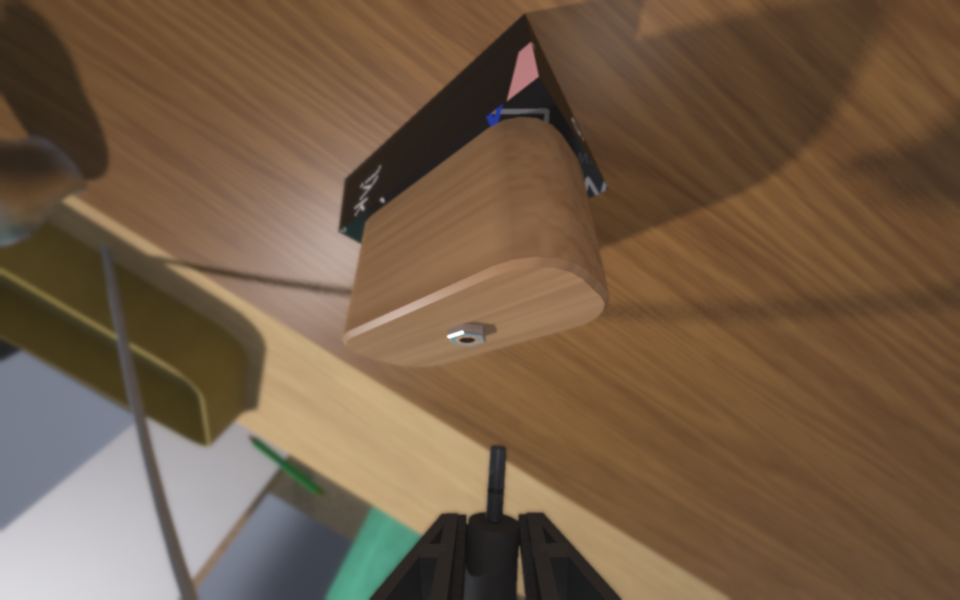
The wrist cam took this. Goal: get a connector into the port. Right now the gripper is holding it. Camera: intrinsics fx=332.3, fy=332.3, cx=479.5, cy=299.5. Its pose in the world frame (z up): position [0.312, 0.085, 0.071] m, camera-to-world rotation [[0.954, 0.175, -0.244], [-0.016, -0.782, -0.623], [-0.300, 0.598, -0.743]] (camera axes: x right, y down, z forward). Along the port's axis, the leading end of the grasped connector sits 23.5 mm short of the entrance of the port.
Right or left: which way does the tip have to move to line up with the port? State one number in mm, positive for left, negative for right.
6.8
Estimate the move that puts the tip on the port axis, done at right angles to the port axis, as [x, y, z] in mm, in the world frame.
[-6.5, -0.1, 2.0]
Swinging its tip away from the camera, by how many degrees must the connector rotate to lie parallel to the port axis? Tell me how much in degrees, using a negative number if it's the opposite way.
13
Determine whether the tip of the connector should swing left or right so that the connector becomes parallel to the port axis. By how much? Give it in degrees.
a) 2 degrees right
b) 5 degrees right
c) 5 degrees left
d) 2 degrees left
c
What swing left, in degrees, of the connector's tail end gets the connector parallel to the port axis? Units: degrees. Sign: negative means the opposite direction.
-5
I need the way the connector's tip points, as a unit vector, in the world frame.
[-0.15, 0.60, -0.79]
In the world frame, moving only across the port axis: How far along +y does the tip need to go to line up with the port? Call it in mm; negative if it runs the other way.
-0.1
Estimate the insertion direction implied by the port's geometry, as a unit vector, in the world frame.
[-0.28, 0.40, -0.87]
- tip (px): (498, 445)
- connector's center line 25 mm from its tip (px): (490, 586)
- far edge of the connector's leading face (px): (498, 444)
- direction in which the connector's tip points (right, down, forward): [0.08, -0.97, 0.25]
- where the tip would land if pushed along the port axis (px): (495, 339)
